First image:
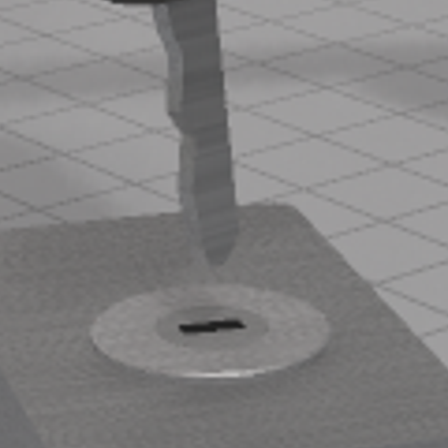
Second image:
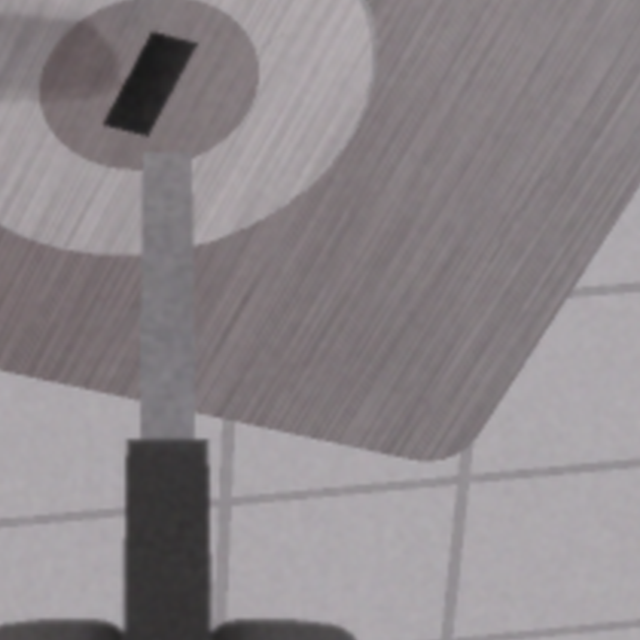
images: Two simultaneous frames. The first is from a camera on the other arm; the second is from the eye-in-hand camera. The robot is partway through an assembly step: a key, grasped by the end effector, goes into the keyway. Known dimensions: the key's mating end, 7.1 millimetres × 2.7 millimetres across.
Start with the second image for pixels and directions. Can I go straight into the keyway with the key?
Not yet. Swing the key's back end 8° right, pivoting on its tip. Twist it 24° clockwise, as seen from its back end. Then push it straight in.
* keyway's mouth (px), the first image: x=211, y=327
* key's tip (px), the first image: x=210, y=264
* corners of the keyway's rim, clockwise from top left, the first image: x=176, y=325, x=238, y=318, x=246, y=328, x=184, y=335
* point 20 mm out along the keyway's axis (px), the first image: x=208, y=153
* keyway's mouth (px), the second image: x=149, y=84
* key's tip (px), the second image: x=167, y=166
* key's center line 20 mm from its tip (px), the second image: x=167, y=424
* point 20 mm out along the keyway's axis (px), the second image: x=201, y=320
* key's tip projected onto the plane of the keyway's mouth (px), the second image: x=149, y=84
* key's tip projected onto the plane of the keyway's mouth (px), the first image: x=211, y=327
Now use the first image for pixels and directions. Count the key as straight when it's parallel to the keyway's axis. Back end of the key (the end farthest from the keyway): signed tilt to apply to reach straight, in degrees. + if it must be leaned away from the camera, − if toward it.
-6°
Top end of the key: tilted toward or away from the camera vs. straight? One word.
away
